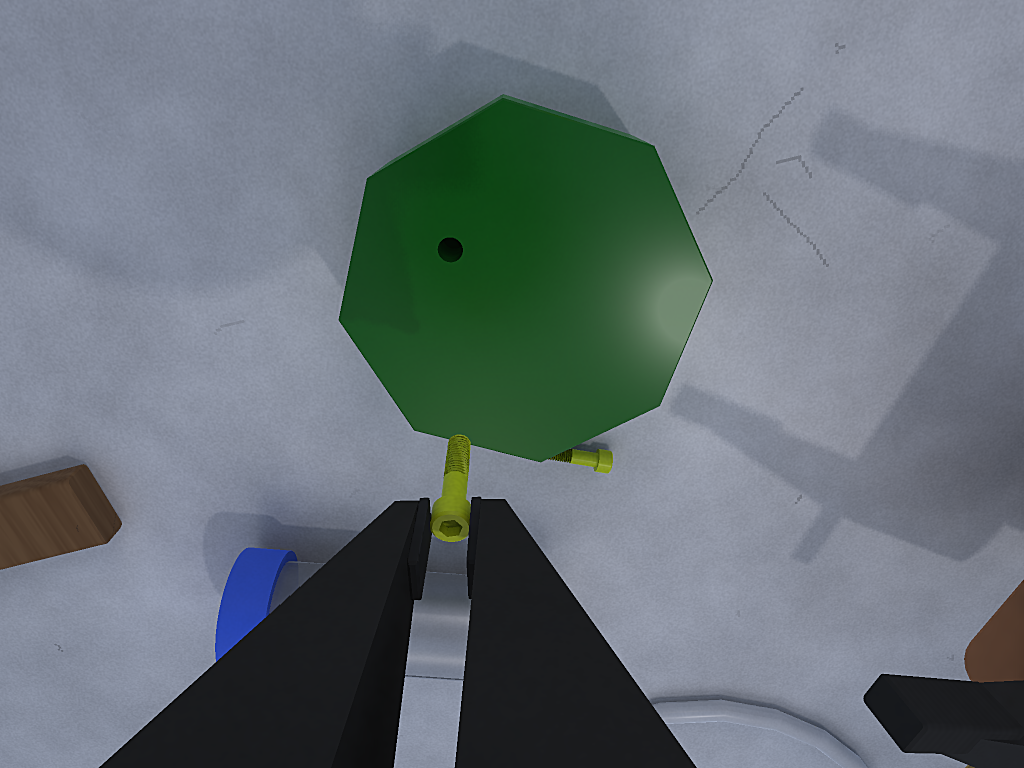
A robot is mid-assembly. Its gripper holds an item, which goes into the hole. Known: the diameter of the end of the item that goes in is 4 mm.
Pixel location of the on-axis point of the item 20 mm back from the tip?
(451, 524)
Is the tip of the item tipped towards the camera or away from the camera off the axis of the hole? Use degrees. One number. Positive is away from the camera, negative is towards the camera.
-7
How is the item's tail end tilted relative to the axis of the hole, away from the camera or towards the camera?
Away
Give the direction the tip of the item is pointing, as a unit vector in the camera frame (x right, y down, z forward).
[0.00, -0.53, 0.85]
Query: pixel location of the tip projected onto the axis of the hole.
(435, 297)
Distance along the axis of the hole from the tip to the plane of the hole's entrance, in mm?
Can't tell exactly when looking along the axis: about 27 to 42 mm. A side view would settle it.
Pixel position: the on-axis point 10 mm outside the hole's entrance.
(446, 262)
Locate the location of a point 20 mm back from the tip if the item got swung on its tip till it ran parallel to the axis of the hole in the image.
(451, 510)
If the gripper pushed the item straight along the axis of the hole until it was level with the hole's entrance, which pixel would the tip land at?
(468, 370)
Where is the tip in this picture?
(459, 443)
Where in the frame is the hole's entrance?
(450, 249)
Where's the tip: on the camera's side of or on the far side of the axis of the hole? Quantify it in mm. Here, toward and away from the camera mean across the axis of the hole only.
Far side, 24.9 mm
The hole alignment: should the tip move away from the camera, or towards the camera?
Towards
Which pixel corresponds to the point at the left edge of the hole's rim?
(437, 247)
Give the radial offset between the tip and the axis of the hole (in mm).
26.2 mm
